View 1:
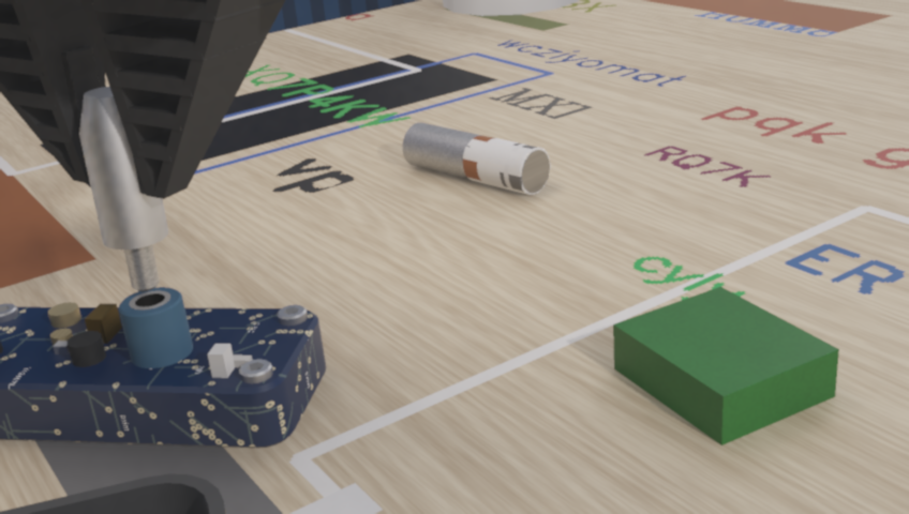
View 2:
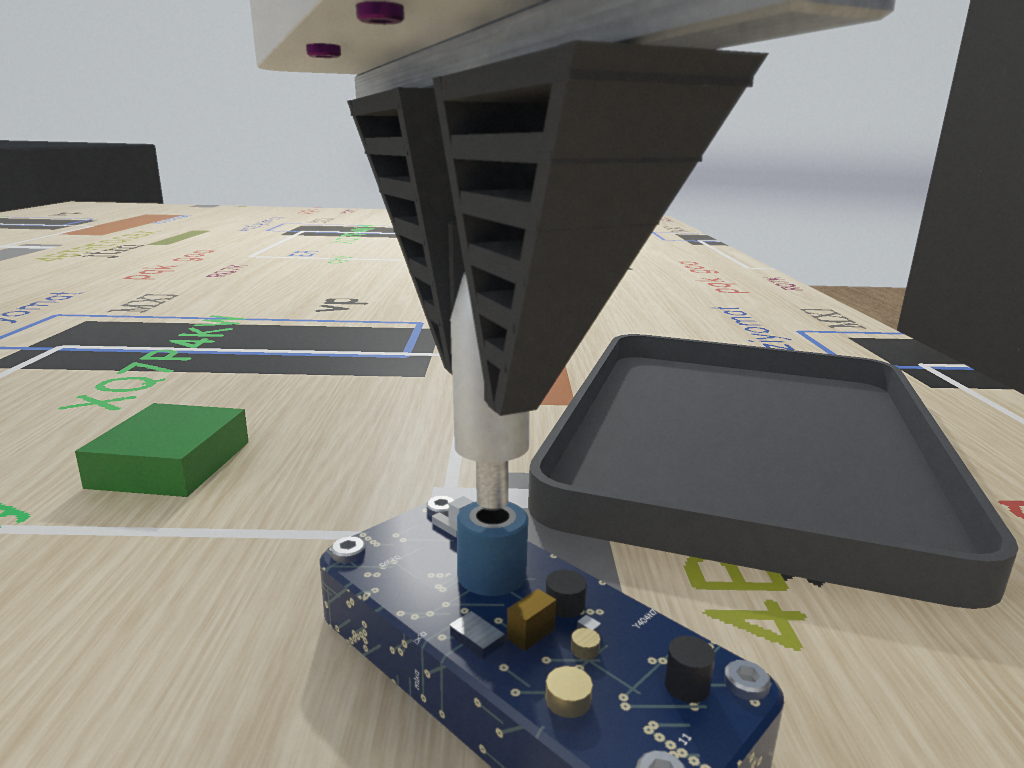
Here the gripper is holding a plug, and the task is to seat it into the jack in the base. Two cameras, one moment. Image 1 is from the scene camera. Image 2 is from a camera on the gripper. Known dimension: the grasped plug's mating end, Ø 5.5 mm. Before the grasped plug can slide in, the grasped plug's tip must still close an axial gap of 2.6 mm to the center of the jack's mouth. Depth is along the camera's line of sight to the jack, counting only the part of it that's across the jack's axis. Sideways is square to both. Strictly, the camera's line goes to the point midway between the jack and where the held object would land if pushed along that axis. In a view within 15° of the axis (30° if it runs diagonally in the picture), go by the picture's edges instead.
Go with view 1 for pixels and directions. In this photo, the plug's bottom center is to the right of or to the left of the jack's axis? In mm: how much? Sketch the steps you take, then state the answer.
Bottom at (146, 287), jack at (150, 300)
Gap along the axis ≈ 2.6 mm
Pushed straight in, it lands at (148, 298)
Its miss has a component of 0.7 px to the left
Scale that way ≈ 5.23 px/mm
Offset = 0.7 / 5.23 = 0.1 mm
=> Left, 0.1 mm
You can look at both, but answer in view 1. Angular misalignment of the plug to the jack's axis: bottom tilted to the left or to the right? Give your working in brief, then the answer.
Bottom at (146, 287)
30 mm back along its center line: (117, 143)
If it were straight, that would be at (112, 143)
The difference has a component of 4.5 px to the right
At about 5.59 px/mm, that's 4.5 / 5.59 = 0.8 mm
Its upper end leans asin(0.8 / 30) = 2° that way, so its bottom points to the left
=> Left
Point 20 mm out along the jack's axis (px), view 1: (128, 207)
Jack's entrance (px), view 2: (492, 515)
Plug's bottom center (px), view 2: (492, 504)
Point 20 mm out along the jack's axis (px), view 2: (494, 409)
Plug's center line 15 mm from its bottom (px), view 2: (491, 424)
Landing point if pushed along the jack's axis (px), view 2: (492, 518)
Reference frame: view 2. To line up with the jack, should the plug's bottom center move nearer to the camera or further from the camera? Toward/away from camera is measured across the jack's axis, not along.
Further
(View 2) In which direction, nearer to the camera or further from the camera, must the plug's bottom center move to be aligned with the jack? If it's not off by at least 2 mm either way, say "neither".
neither
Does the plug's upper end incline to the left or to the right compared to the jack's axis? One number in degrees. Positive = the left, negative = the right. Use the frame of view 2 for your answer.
1
